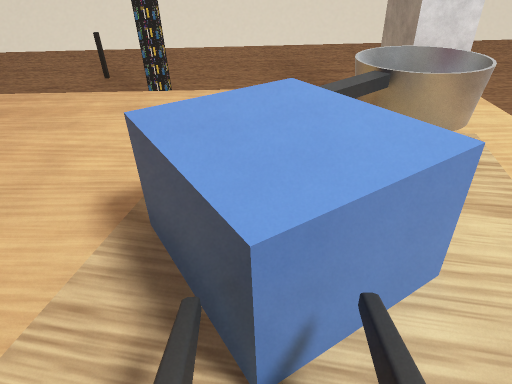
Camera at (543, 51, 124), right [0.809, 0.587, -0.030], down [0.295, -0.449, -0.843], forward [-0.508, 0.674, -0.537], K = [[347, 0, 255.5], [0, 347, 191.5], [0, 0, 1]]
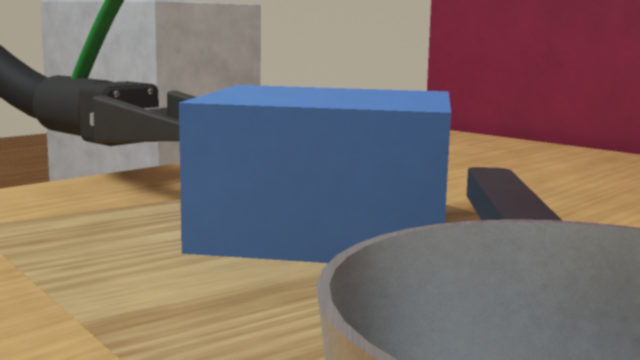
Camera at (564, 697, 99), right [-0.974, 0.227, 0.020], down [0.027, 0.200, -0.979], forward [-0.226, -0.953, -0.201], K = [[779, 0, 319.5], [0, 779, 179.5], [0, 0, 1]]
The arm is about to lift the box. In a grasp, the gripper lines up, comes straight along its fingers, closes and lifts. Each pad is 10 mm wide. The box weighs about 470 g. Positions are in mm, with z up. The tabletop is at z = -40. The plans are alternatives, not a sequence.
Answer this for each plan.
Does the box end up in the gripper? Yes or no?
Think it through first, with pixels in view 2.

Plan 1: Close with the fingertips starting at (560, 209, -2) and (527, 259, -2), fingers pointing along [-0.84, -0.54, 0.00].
Open fingertips: (147, 180) and (206, 197)
Their height above the table: 38 mm
Way in: clear.
The fingers overlap it by 2 mm from their tips.
They only catch its edge, so the first finger pushes it aside.
Answer: No

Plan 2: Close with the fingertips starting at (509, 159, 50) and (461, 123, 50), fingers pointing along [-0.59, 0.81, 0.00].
Open fingertips: (219, 91) and (279, 86)
Their height above the table: 90 mm
Way in: clear.
The fingers overlap it by 23 mm from their tips.
They meet a corner or a slope.
That's too steep for friction to hold.
Answer: No
